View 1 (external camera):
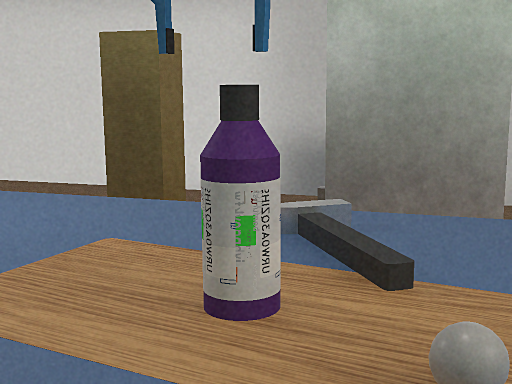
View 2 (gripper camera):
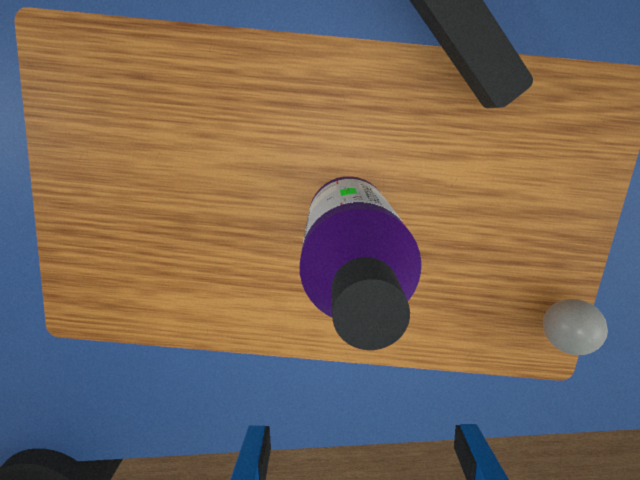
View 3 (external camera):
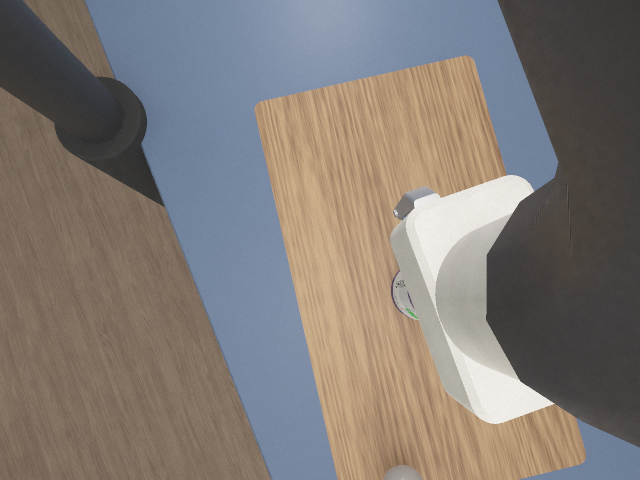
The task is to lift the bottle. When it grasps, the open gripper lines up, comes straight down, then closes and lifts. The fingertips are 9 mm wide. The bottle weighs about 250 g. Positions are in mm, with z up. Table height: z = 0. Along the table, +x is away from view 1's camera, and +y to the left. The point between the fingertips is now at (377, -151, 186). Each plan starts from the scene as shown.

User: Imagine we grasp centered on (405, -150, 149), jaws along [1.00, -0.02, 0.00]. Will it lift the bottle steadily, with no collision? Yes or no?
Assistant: No

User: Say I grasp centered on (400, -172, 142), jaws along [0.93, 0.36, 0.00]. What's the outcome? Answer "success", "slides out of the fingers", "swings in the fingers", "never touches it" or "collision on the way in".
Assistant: success

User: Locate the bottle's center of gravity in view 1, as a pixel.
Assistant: (240, 217)

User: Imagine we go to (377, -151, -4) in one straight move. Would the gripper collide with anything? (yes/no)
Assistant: yes

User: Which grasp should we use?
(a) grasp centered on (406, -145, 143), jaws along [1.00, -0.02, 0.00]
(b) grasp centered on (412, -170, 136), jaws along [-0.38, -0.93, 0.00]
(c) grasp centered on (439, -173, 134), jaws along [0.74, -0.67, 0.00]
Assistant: (b)

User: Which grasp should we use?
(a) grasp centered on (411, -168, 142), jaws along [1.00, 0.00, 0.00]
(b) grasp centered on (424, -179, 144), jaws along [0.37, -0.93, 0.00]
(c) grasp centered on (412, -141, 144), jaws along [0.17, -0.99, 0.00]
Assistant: (a)

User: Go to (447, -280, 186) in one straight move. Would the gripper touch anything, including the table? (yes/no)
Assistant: no

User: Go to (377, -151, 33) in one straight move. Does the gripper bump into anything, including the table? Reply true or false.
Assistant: true

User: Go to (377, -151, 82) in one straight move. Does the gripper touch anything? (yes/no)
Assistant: no
